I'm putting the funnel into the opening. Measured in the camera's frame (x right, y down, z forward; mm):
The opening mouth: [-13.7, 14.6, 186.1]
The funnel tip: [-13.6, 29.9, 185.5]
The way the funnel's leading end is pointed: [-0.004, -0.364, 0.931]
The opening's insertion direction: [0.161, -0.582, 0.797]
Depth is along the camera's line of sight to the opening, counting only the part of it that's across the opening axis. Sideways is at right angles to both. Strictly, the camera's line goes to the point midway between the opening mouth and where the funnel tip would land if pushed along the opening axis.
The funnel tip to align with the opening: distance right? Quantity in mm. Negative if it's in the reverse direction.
-4.8
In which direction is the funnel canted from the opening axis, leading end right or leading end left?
left
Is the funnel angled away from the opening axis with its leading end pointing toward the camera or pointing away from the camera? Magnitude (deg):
away, 17°
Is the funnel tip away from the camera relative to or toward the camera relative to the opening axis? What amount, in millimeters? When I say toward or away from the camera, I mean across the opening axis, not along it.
away, 11.1 mm
